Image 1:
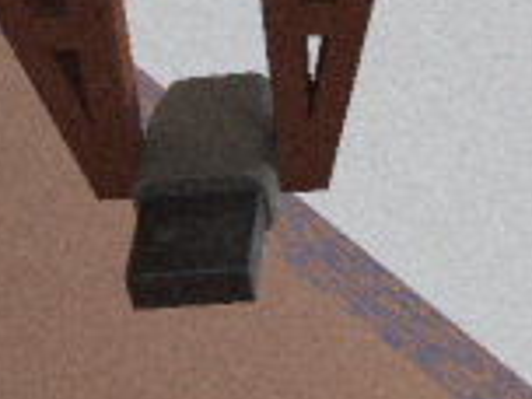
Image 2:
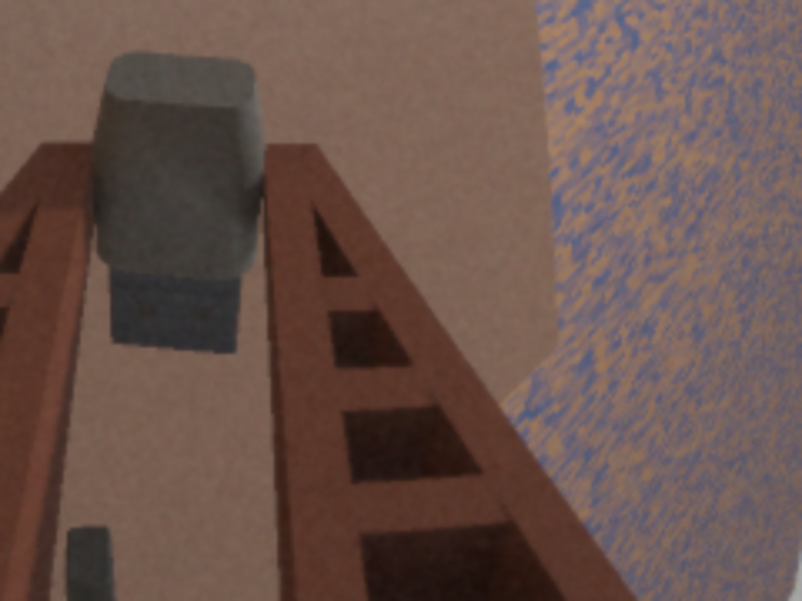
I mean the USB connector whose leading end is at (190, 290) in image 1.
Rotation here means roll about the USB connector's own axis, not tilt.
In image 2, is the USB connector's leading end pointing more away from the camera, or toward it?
Away
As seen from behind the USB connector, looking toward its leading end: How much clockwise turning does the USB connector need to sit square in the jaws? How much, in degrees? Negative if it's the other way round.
-4
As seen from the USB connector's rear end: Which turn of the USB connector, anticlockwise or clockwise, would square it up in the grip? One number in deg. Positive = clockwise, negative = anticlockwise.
-4
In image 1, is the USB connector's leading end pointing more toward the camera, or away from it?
Toward
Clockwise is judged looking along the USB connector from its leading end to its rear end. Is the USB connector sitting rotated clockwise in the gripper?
No
